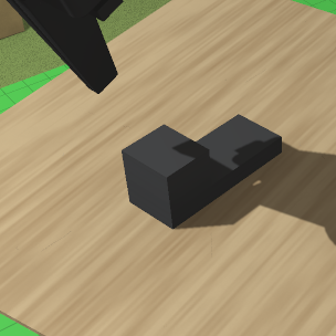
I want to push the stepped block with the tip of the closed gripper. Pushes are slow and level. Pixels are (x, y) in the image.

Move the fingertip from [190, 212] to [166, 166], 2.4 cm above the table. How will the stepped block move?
It slides, and turns clockwise by about 25° (seen from above).

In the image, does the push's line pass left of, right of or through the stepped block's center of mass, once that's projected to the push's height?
Left of it

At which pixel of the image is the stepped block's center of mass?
[191, 168]

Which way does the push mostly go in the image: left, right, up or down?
up
